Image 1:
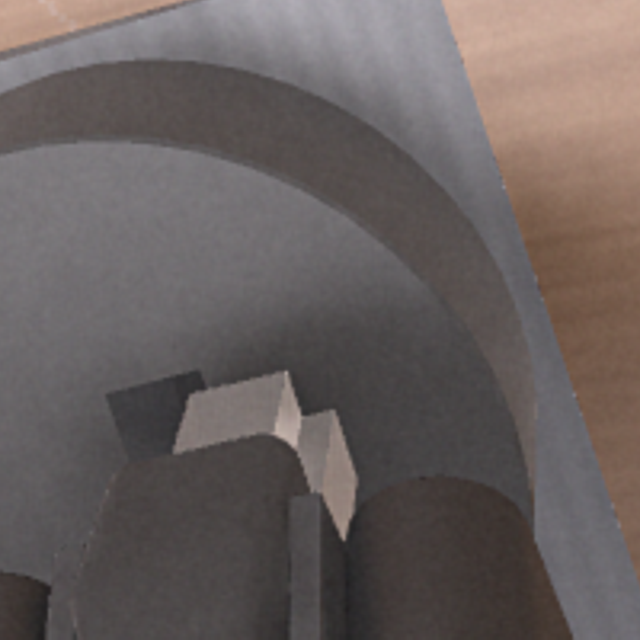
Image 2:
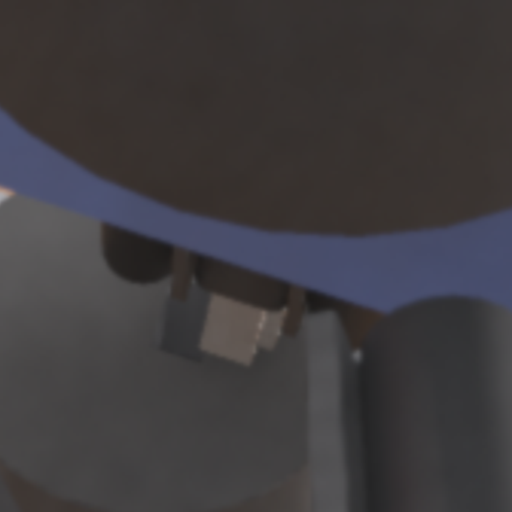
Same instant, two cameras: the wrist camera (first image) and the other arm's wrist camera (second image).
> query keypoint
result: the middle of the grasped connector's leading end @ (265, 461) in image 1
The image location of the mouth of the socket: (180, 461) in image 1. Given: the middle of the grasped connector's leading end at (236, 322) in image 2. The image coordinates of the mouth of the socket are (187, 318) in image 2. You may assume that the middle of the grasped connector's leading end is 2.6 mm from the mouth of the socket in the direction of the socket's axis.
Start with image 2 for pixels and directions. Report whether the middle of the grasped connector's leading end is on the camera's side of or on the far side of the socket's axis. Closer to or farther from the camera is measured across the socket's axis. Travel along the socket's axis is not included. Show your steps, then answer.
Image 2: tip at (236, 322), socket at (187, 318)
Image 1: tip at (265, 461), socket at (180, 461)
Let g be the gap along the axis, d the offset away from image 2's camera, and s the offset to the right in image 2
s ≈ 6.3 mm
In image 2 it looks 0.9 mm out along the axis: 0.62 g + 0.79 d - 0.01 s = 0.9
In image 1 it looks -1.9 mm out along the axis: 0.47 g - 0.65 d - 0.59 s = -1.9
Solving: g = 2.7 mm, d = -0.9 mm
=> camera's side

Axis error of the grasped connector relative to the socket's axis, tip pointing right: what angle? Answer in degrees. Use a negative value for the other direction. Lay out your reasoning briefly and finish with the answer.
Tip at (236, 322)
10 mm back along its center line: (248, 273)
If it were straight, that would be at (247, 272)
The difference has a component of 1.9 px right
At about 8.08 px/mm, that's 1.9 / 8.08 = 0.2 mm
Its rear end leans asin(0.2 / 10) = 1° that way, so its tip points left
=> -1

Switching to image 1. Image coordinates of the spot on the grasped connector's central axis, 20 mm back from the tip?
(230, 626)

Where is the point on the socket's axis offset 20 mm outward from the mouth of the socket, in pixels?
(124, 618)

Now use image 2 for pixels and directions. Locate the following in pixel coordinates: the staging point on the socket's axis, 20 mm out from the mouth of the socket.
(206, 217)

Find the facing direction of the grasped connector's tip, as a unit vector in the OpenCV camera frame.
[-0.12, 0.78, 0.62]

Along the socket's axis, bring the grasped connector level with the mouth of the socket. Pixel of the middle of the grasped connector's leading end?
(233, 335)

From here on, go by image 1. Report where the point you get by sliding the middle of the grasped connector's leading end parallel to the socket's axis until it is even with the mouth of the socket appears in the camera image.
(270, 443)
